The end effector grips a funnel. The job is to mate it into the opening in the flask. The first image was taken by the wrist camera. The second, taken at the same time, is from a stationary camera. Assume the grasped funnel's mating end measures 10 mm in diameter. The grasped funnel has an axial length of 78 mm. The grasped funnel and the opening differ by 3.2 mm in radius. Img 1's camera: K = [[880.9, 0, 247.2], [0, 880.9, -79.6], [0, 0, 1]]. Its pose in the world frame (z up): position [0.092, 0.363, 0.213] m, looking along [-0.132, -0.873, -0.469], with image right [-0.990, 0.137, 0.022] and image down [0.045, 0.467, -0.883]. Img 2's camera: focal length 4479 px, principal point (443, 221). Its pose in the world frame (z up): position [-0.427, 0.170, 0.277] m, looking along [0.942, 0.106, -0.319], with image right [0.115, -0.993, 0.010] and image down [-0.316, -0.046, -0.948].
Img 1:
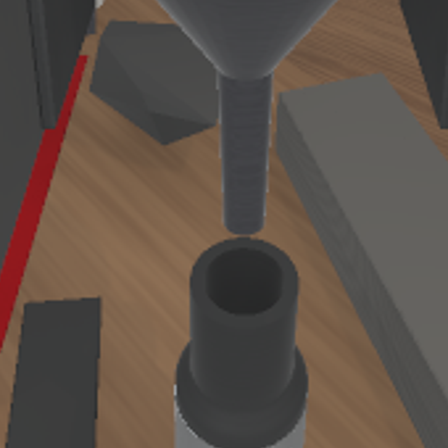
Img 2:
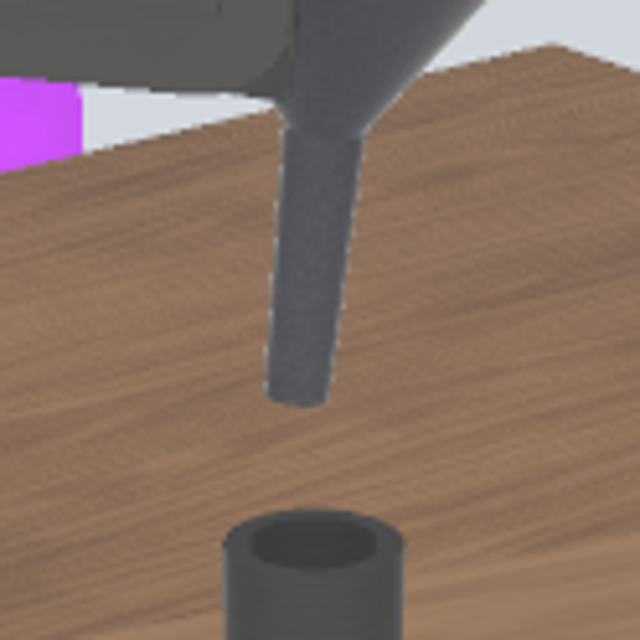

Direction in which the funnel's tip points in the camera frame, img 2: [-0.11, 0.94, 0.33]
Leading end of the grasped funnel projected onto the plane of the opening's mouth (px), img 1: (242, 289)
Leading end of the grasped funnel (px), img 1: (244, 220)
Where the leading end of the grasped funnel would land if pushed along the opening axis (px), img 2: (296, 539)
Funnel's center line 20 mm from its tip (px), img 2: (313, 238)
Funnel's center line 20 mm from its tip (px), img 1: (244, 132)
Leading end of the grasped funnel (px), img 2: (296, 394)
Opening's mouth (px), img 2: (313, 543)
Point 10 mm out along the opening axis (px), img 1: (245, 245)
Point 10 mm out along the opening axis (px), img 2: (313, 466)
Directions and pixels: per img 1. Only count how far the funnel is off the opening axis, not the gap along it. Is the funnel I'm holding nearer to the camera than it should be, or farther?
It's nearer than it should be.
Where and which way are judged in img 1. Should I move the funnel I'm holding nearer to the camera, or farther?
I should move it farther.
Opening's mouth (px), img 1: (244, 280)
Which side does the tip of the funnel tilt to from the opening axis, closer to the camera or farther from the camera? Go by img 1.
Closer
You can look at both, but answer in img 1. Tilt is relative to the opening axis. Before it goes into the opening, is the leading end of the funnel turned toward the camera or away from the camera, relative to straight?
toward
